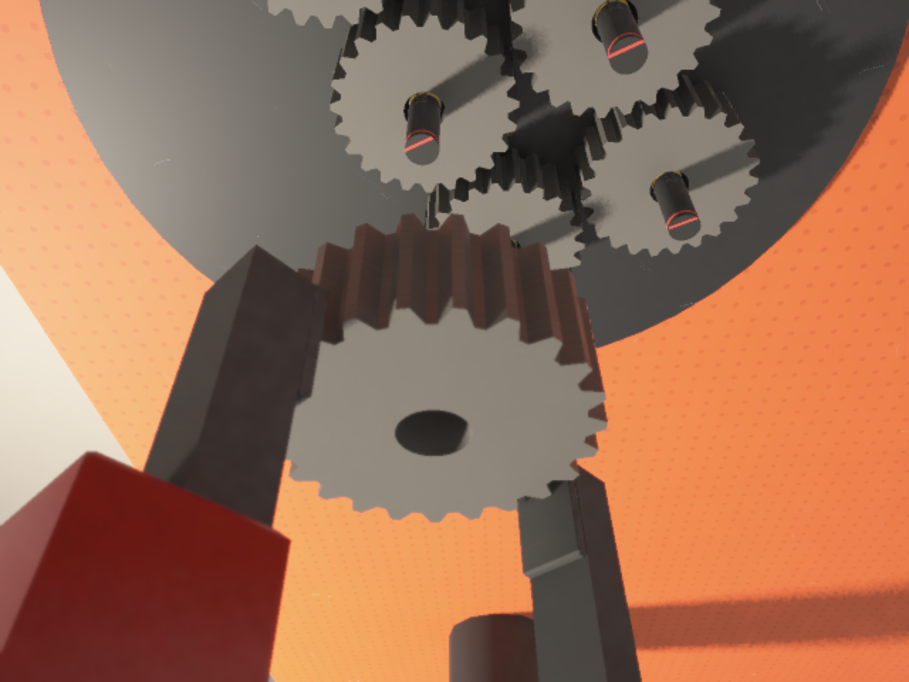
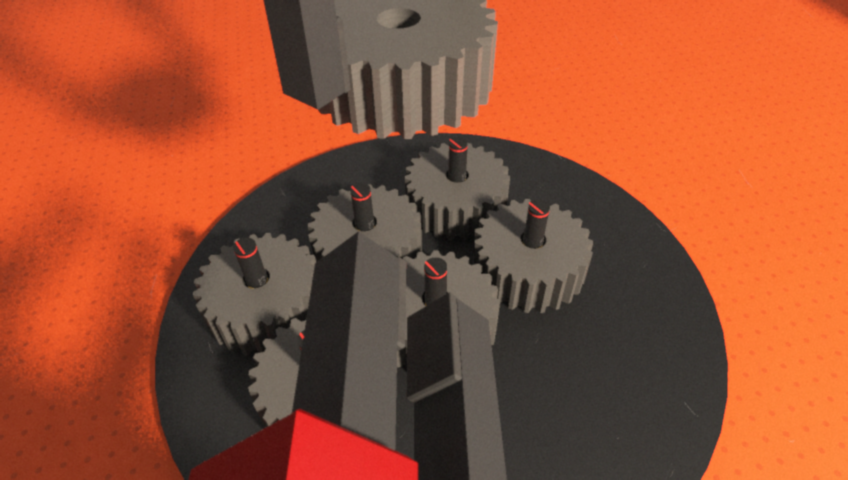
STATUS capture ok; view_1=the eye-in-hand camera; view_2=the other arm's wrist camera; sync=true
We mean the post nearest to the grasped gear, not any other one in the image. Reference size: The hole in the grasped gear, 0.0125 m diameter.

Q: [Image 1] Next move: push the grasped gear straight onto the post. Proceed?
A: Not yet. Shift the grasped gear 4.7 mm left and 9.9 mm away from the camera. Then guide it straight on.
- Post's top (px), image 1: [422, 150]
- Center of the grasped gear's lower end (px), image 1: [434, 339]
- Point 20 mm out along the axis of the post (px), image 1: [419, 190]
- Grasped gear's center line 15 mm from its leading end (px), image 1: [433, 403]
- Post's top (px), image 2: [435, 266]
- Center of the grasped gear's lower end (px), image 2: [401, 84]
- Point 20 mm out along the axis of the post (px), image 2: [435, 232]
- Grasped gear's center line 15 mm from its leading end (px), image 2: [399, 39]
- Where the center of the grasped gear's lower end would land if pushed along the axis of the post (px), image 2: [410, 259]
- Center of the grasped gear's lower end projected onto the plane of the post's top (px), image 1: [441, 117]
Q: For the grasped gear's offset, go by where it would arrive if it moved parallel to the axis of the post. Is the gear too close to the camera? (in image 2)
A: No.
